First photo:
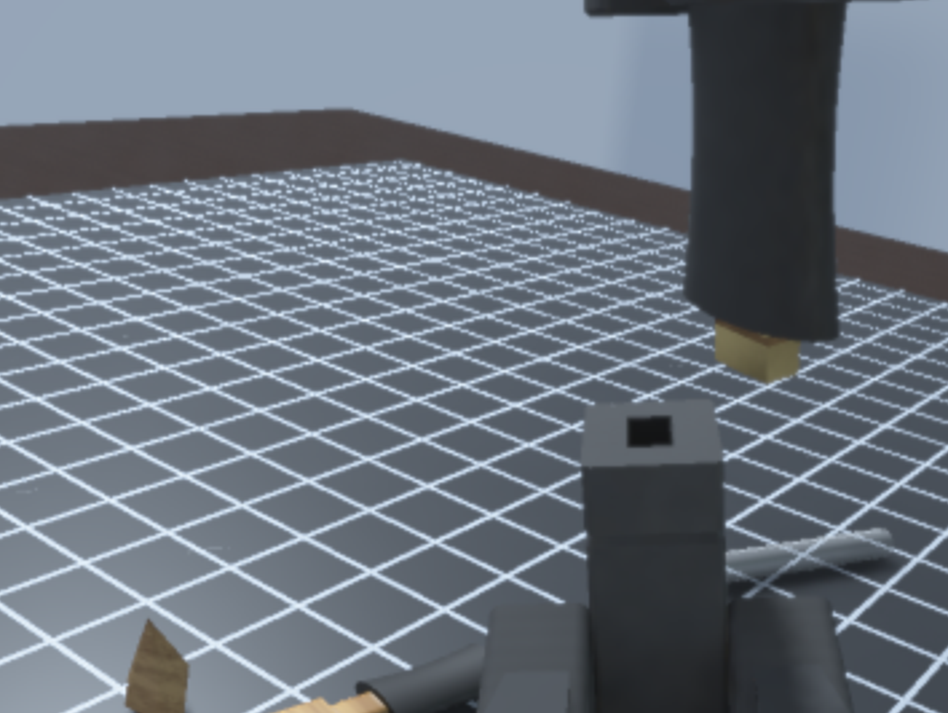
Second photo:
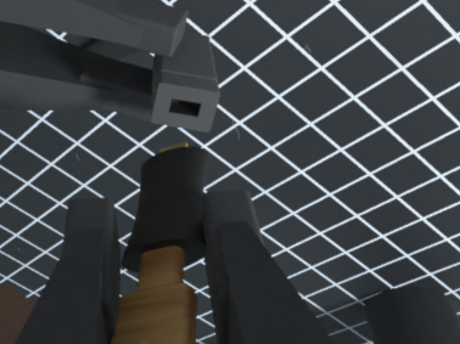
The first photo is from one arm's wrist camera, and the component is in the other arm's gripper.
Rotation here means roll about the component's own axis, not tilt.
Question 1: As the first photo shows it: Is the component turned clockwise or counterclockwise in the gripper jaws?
counterclockwise
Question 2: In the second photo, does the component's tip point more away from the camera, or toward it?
away
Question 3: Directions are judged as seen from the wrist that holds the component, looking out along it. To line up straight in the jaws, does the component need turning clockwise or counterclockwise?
clockwise
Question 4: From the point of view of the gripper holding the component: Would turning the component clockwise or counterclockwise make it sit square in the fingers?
clockwise
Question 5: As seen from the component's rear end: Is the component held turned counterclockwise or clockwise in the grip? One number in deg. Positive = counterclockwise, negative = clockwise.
21
